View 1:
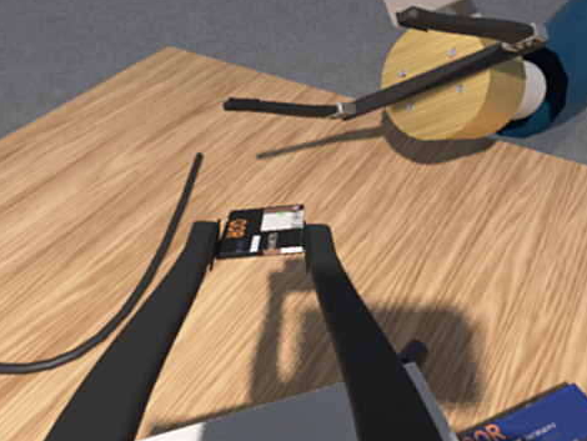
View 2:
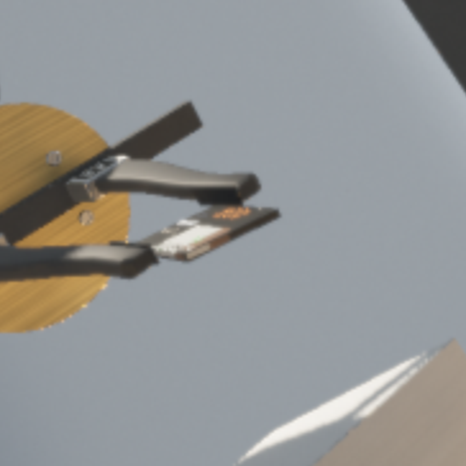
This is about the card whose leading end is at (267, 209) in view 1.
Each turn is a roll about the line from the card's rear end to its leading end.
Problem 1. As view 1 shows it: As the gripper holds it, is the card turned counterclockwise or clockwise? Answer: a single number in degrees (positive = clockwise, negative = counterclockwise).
-8
